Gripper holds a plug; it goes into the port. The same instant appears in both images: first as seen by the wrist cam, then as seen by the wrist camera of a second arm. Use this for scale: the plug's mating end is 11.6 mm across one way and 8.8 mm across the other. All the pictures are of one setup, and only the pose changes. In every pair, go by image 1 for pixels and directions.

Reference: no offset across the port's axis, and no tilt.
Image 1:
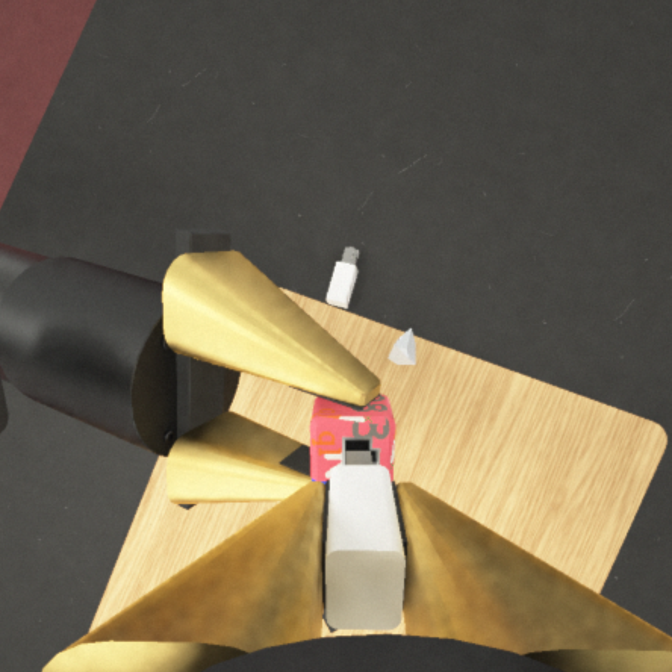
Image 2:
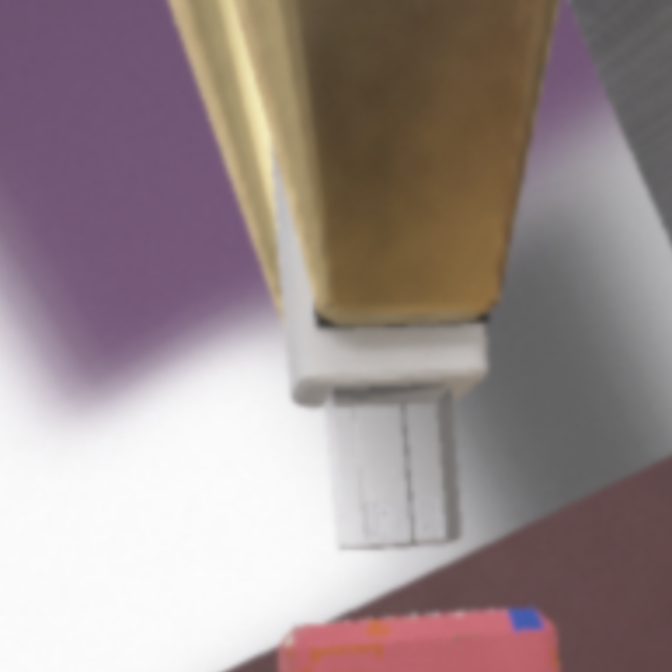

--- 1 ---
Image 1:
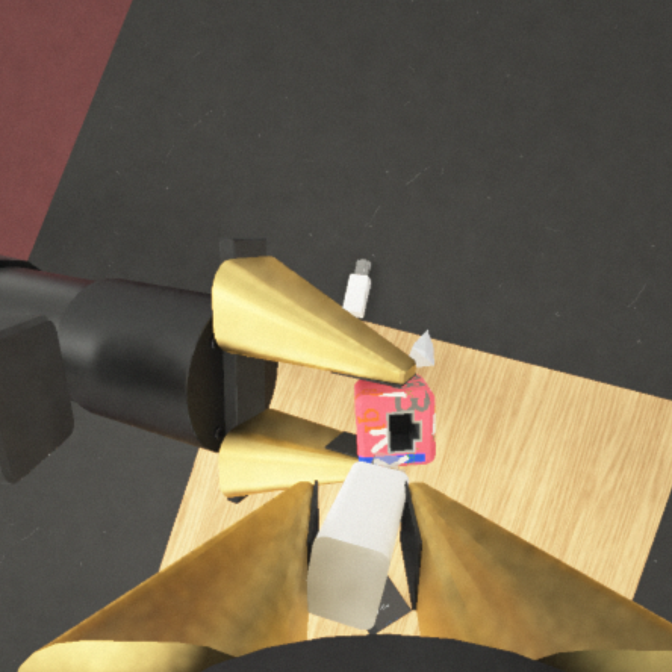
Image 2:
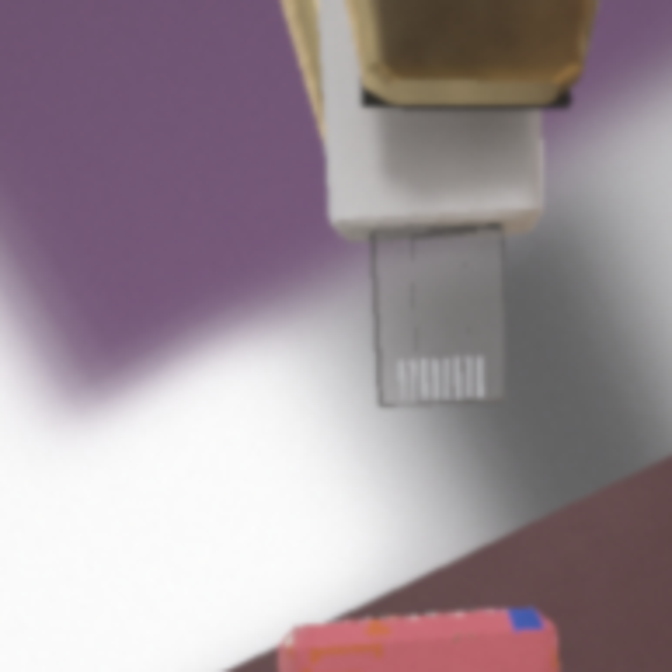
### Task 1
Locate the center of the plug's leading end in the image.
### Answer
(383,473)
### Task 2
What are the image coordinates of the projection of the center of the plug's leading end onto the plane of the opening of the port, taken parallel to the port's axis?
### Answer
(379,446)
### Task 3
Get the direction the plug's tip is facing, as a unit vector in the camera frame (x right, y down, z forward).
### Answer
[0.26, -0.39, 0.88]

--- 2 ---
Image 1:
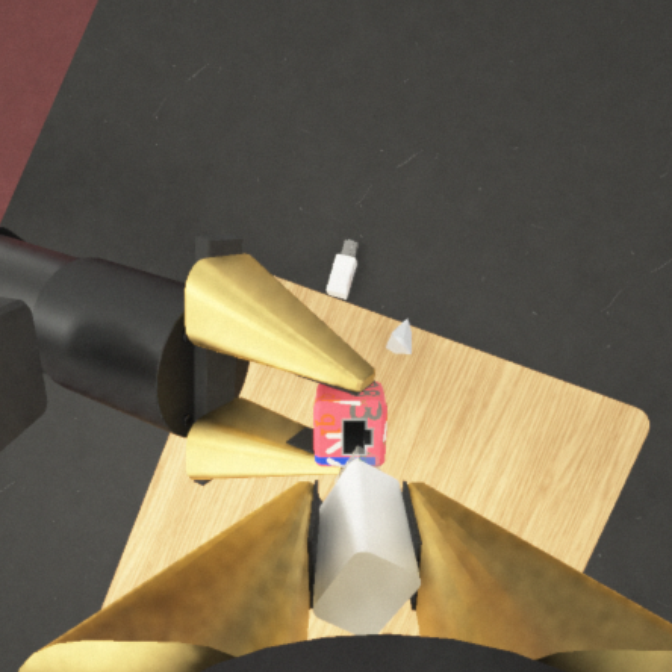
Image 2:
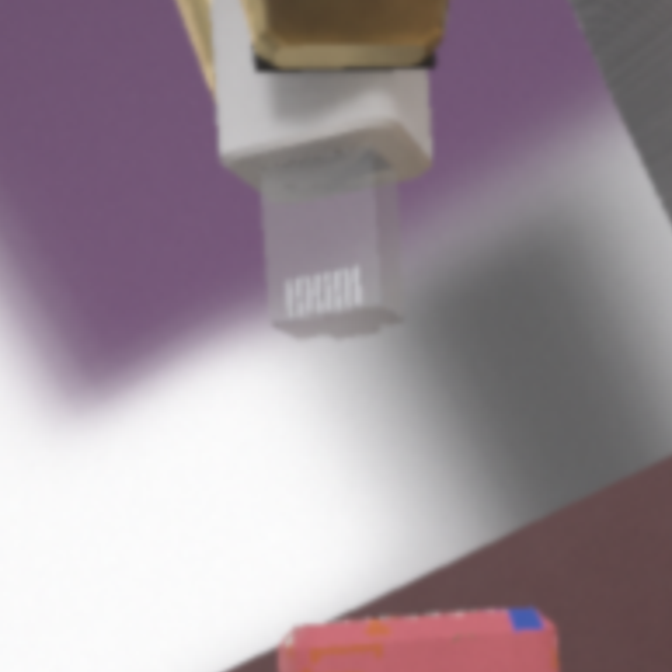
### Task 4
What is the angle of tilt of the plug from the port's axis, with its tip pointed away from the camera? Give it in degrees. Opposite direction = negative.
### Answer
-1.0
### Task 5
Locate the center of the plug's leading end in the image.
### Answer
(356,467)
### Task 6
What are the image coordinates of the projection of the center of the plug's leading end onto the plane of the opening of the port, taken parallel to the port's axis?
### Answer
(354,425)
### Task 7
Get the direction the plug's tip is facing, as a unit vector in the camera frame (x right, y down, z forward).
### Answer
[0.03, -0.47, 0.88]

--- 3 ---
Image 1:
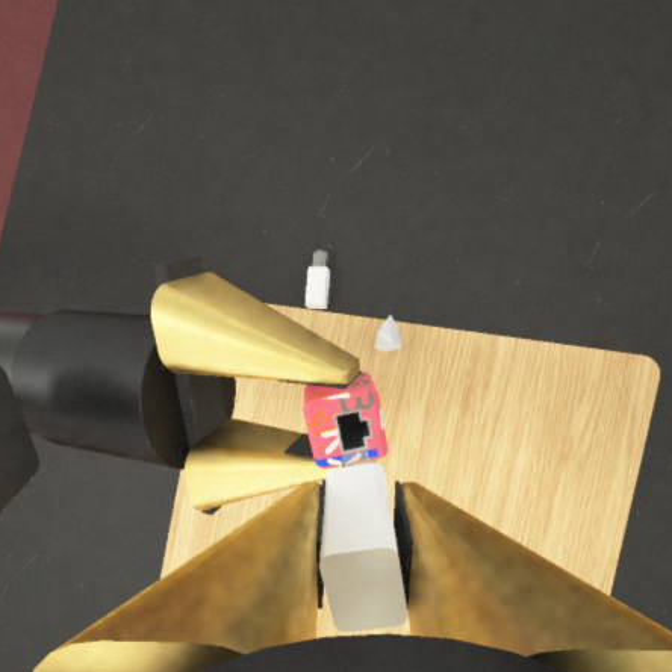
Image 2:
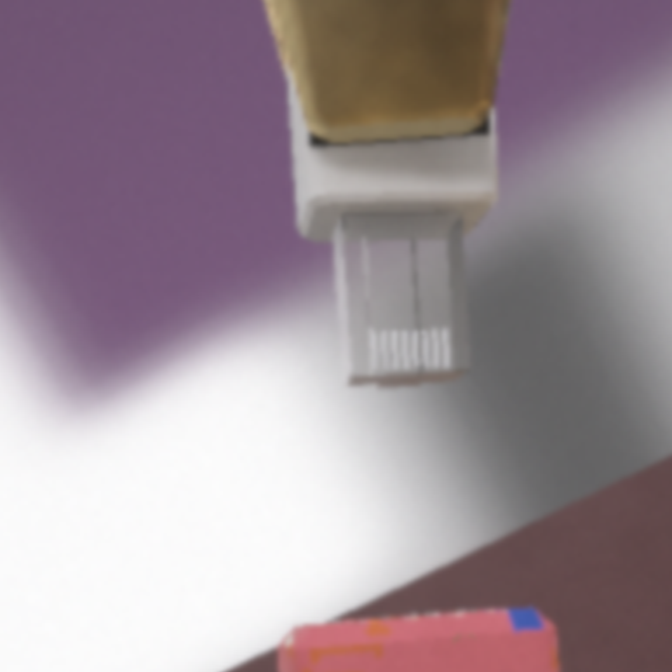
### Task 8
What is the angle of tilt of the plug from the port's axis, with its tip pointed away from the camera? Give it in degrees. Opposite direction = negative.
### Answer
-0.2
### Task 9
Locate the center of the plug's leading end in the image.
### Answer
(358,470)
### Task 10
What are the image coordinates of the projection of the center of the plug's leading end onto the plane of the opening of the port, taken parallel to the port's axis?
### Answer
(352,437)
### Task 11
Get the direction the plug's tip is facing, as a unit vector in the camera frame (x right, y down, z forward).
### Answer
[0.04, -0.43, 0.90]

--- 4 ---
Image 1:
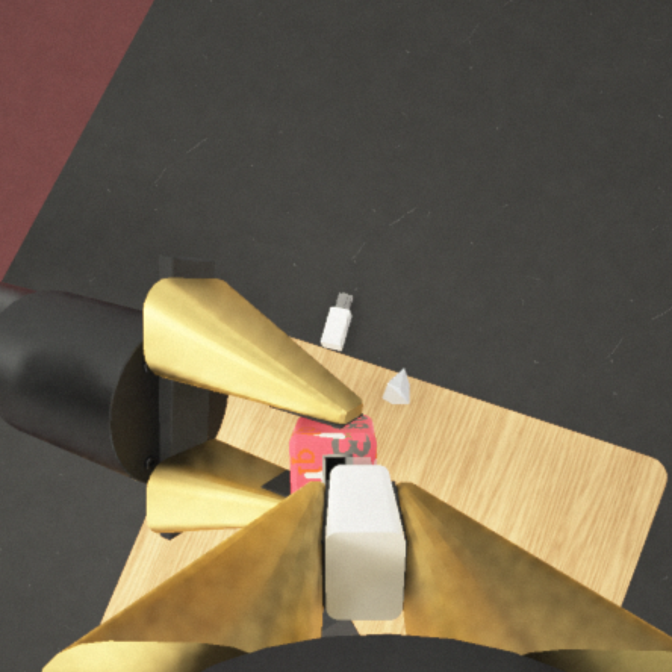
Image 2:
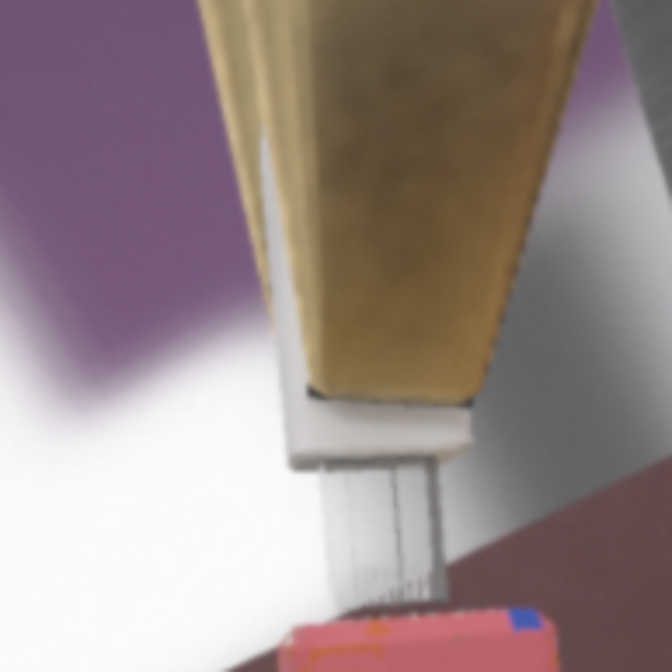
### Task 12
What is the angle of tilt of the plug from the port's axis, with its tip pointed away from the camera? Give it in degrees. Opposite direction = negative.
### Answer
0.0
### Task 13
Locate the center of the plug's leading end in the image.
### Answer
(357,476)
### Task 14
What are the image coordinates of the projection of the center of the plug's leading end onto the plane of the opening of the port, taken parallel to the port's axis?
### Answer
(357,475)
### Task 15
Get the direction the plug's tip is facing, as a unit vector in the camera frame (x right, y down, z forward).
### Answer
[0.04, -0.33, 0.94]
